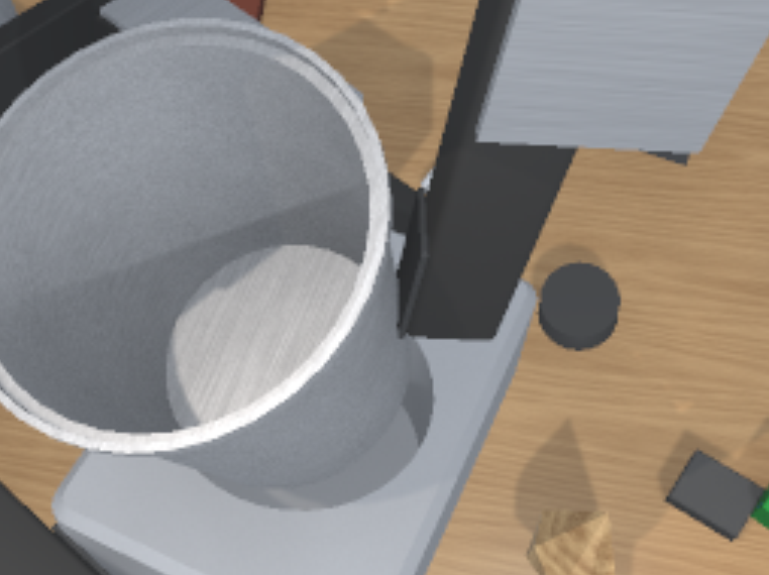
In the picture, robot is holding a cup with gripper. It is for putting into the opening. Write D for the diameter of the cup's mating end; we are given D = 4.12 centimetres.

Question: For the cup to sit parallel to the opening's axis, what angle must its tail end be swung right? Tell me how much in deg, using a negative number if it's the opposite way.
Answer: +15
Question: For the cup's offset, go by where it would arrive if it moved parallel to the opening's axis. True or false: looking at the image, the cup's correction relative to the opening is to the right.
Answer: True
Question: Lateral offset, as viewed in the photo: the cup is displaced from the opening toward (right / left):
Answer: Left
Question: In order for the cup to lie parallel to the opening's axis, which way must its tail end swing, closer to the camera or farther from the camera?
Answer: Farther
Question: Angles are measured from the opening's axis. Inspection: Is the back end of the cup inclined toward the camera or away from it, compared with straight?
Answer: The back end is inclined 17° toward the camera.
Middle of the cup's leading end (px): [283, 360]
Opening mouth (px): [299, 387]
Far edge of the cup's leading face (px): [275, 243]
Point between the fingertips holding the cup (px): [191, 296]
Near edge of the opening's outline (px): [298, 510]
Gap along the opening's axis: 7.9 mm
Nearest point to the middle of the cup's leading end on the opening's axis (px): [299, 361]
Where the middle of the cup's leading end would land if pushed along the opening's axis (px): [283, 387]
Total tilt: 22 degrees
